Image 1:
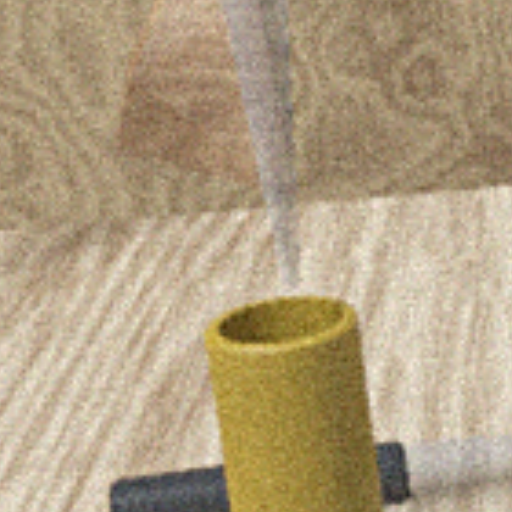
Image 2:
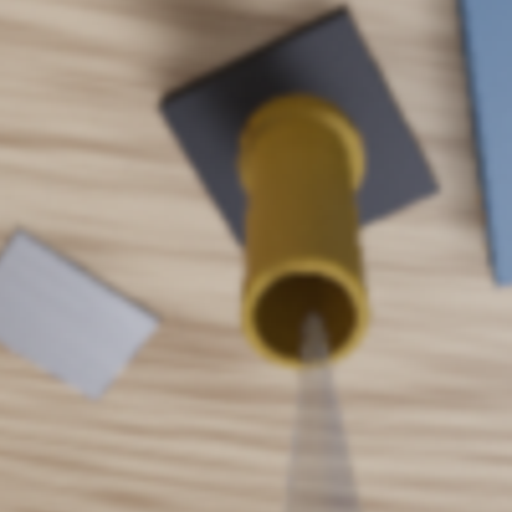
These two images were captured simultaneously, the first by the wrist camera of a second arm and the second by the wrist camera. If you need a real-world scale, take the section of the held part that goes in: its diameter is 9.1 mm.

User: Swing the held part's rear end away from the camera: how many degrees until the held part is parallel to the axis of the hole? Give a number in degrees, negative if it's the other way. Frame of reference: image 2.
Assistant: +0.2

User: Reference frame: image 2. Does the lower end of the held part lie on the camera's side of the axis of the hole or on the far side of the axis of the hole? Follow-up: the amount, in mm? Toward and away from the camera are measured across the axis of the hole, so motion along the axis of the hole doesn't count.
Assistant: 1.7 mm to the camera's side

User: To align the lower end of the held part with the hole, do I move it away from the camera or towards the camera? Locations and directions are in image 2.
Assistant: away

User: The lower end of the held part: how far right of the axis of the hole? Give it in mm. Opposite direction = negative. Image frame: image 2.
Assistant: +1.1

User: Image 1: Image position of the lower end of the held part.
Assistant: (292, 284)

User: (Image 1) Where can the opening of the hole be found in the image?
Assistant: (280, 320)

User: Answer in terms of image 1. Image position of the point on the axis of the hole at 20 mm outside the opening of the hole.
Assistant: (254, 135)

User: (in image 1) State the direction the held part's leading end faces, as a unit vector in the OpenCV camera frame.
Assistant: [0.09, 0.94, 0.34]

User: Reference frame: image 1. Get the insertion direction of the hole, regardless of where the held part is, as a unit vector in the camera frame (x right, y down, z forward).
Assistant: [0.09, 0.94, 0.33]

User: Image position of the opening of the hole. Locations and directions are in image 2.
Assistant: (304, 317)

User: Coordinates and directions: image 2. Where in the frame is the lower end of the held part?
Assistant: (313, 322)

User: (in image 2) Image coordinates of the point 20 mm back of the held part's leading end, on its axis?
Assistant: (318, 416)

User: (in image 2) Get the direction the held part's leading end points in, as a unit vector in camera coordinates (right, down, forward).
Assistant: [0.00, -0.33, 0.94]

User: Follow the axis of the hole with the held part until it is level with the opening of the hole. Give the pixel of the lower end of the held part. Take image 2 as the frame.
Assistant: (313, 305)

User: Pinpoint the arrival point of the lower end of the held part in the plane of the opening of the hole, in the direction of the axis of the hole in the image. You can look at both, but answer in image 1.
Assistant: (297, 321)
